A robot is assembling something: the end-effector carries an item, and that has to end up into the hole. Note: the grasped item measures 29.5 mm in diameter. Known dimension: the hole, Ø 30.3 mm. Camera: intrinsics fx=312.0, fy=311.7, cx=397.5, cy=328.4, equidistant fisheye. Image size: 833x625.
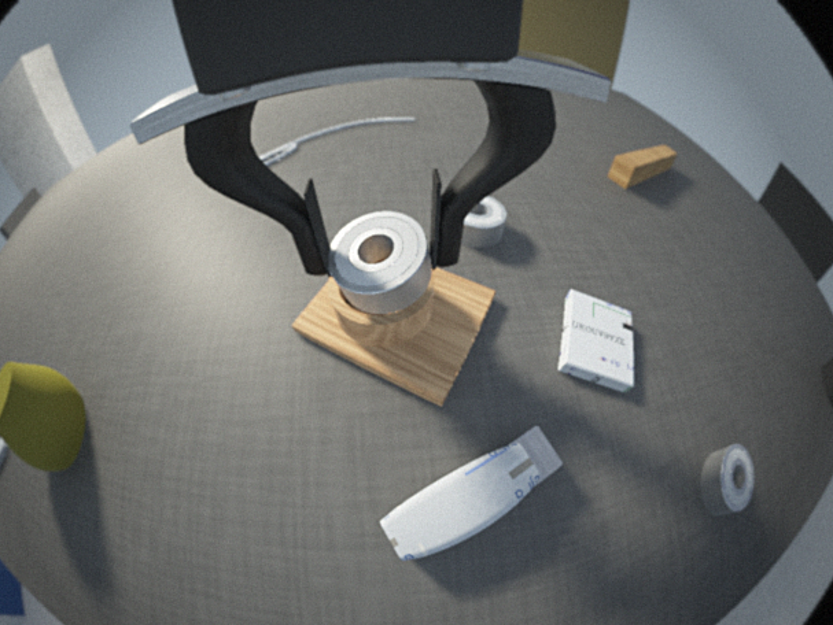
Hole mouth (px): (380, 280)
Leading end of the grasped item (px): (385, 272)
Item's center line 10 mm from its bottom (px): (377, 254)
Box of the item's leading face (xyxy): [342, 236, 431, 314]
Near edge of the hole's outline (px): (384, 314)
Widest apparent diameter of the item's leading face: 92 px
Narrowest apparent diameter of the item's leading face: 74 px
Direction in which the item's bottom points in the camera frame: [0.20, 0.38, 0.90]
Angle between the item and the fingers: 13°
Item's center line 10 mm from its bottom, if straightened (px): (383, 249)
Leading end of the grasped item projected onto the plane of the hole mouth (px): (387, 290)
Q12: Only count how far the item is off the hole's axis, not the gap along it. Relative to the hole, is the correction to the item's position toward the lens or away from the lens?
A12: Away from the lens
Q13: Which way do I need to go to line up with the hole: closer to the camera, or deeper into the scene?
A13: Deeper into the scene.
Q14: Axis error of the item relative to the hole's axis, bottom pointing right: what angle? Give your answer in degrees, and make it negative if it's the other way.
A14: 10
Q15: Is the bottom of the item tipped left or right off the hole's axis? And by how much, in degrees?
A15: 10° right
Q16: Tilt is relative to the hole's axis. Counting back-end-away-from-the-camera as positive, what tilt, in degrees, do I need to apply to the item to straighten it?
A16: 8 degrees
